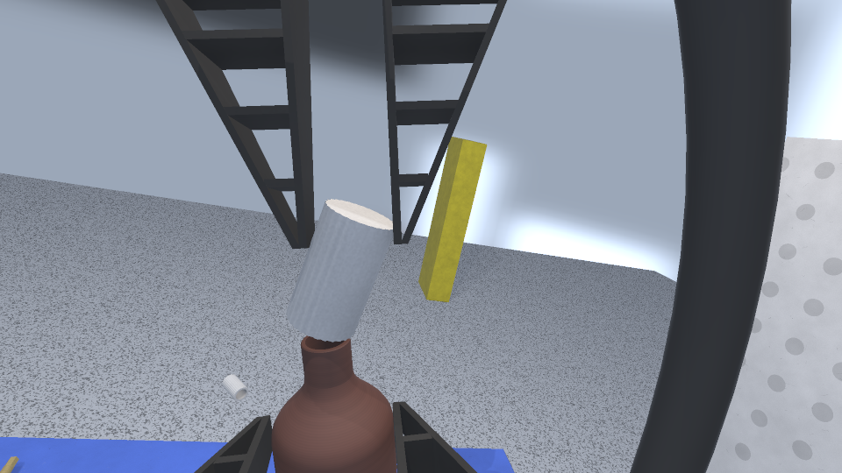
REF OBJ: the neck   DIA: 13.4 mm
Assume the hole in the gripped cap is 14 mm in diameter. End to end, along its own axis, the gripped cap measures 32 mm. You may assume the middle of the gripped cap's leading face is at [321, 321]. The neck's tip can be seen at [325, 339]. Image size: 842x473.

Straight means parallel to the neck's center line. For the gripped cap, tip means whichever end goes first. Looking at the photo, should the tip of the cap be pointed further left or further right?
It should be pointed further right.
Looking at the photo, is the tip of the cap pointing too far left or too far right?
It's pointing too far left.
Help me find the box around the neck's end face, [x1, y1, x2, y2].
[300, 328, 350, 352]
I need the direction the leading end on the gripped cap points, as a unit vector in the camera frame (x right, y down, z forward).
[-0.37, 0.90, 0.22]
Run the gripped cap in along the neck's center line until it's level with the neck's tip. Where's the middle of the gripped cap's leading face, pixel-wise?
[323, 339]
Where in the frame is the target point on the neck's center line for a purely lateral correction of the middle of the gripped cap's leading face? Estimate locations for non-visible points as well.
[323, 321]
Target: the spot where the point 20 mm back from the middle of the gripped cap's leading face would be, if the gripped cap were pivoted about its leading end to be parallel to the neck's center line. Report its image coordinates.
[314, 250]
